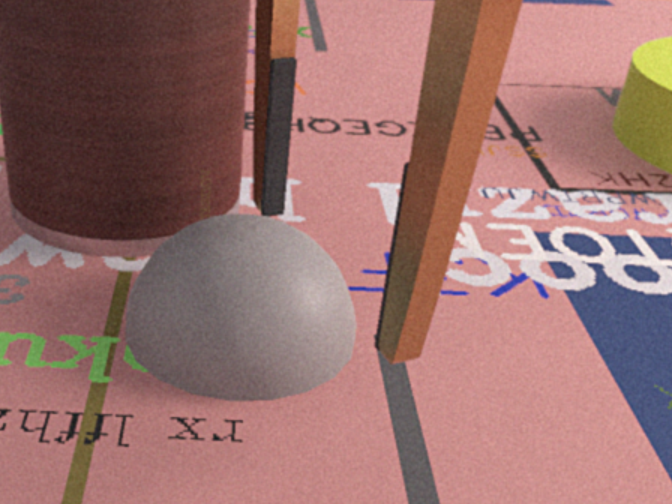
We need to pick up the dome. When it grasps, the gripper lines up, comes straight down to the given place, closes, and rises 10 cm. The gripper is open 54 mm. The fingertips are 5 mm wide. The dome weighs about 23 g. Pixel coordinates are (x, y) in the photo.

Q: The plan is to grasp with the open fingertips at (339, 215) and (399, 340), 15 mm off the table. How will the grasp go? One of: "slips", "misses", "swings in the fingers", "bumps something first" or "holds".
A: misses
